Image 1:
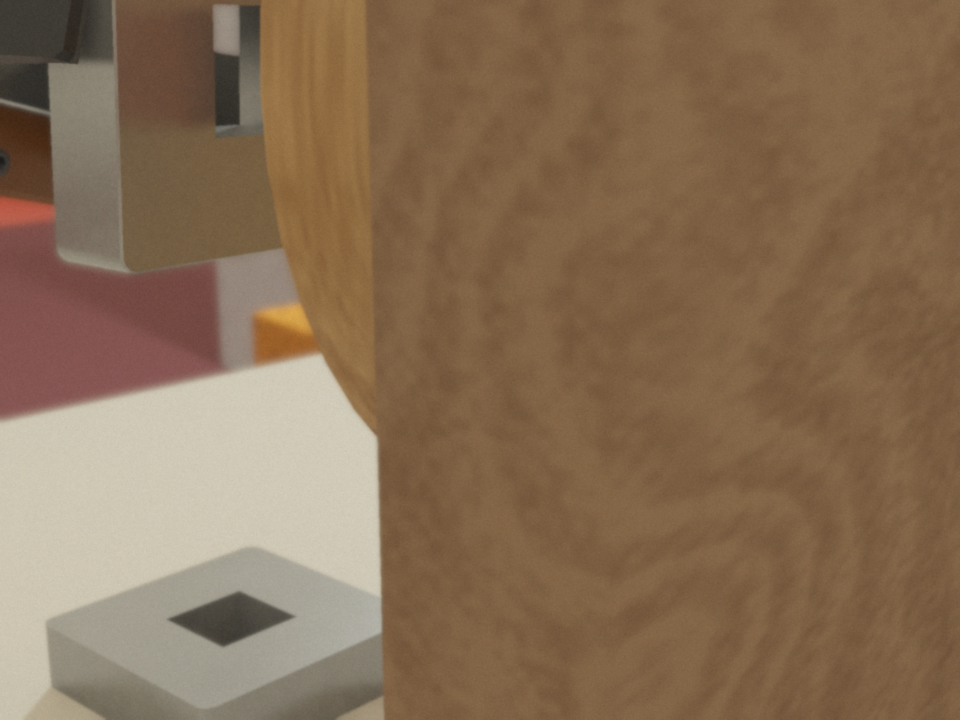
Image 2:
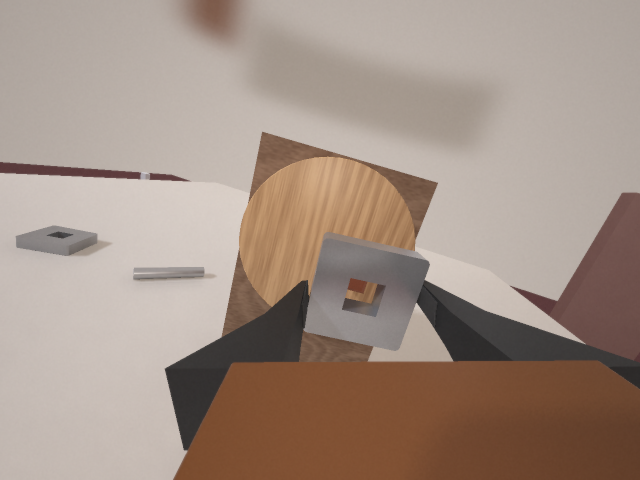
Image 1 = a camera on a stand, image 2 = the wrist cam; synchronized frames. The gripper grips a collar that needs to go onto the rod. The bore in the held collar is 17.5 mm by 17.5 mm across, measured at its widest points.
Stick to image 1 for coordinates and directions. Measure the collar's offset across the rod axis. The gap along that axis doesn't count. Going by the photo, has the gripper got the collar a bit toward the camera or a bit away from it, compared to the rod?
A bit toward the camera, 2.4 mm.
